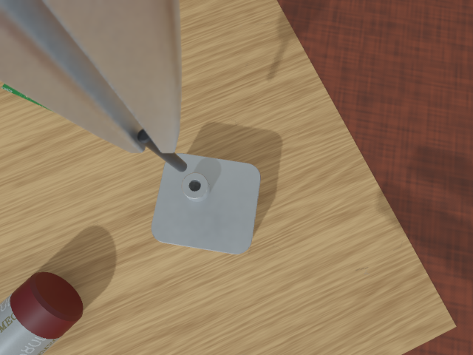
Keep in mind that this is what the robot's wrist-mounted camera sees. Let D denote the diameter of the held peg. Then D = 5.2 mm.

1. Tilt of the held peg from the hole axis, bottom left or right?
Right
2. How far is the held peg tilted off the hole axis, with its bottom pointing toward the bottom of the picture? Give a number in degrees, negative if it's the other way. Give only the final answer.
0
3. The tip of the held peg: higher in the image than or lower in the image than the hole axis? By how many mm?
0 mm
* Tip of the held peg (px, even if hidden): (182, 166)
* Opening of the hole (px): (194, 185)
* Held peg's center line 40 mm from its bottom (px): (145, 136)
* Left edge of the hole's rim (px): (188, 185)
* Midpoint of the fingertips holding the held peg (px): (154, 136)
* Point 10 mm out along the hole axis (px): (192, 181)
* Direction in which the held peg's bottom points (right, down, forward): [0.13, 0.22, 0.97]
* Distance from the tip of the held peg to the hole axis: 1 mm
